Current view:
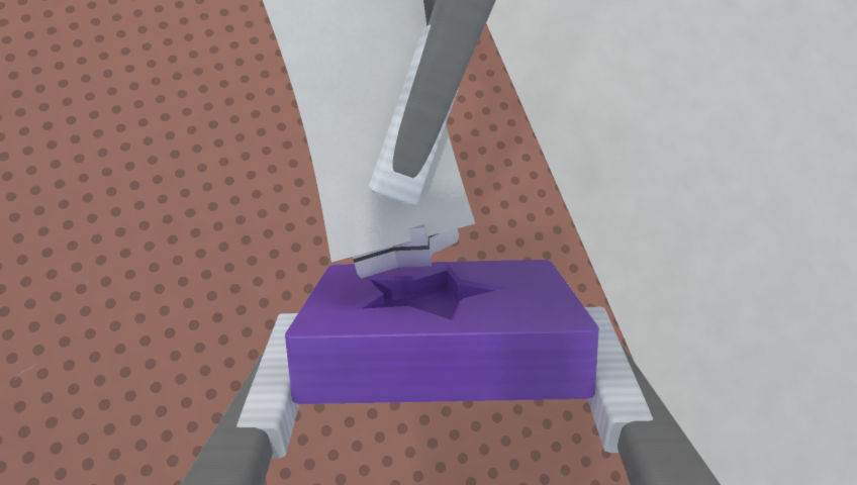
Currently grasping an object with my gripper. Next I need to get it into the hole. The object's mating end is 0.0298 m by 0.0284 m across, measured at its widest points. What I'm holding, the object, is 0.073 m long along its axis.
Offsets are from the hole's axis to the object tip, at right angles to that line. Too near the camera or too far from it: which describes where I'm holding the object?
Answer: Too far from it.
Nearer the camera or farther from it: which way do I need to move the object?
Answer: Nearer the camera.
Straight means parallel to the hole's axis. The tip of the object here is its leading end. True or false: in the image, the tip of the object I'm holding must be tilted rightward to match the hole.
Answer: False
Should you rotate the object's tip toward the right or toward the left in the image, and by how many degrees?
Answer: Toward the left, 11°
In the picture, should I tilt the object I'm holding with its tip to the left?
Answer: Yes
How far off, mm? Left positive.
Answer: 5.3 mm
